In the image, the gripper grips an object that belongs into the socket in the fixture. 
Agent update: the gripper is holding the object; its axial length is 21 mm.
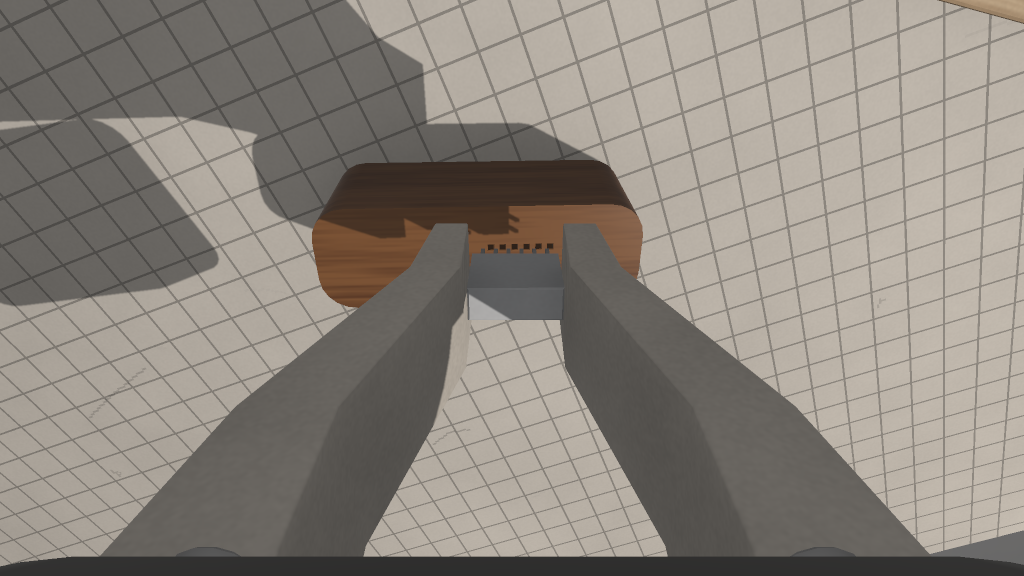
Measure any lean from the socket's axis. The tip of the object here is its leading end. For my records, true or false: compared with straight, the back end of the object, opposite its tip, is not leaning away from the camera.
True
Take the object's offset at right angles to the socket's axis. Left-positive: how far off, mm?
1 mm
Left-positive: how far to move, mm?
-1 mm
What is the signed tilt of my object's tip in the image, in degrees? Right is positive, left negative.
2°
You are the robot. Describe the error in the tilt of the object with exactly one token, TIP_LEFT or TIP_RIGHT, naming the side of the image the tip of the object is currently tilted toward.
TIP_RIGHT
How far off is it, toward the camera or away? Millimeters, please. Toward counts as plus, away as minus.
+4 mm
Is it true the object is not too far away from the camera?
Yes
